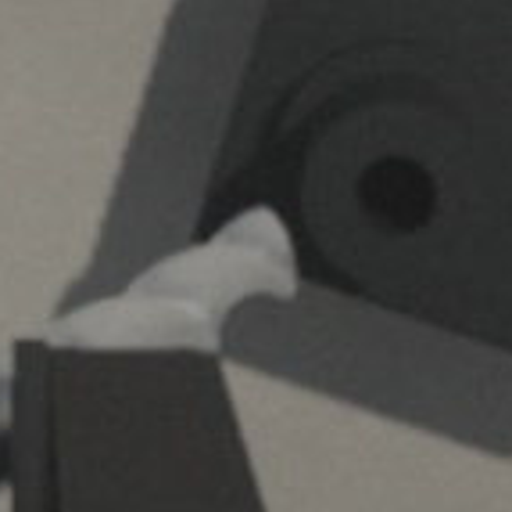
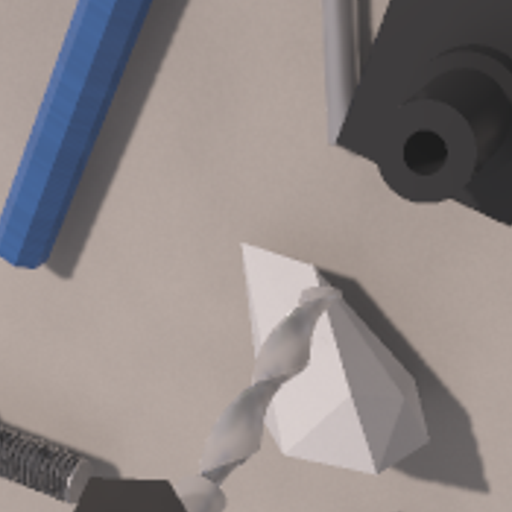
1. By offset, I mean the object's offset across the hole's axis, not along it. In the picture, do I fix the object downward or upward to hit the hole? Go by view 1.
Fix it downward in the picture.
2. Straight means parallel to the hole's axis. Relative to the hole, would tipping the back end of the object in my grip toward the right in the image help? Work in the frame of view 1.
Yes
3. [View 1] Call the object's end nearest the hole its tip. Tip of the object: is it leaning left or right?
Right.
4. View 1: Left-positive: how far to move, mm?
-7.4 mm
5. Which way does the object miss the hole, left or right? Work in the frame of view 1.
left
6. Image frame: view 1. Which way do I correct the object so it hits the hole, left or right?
right
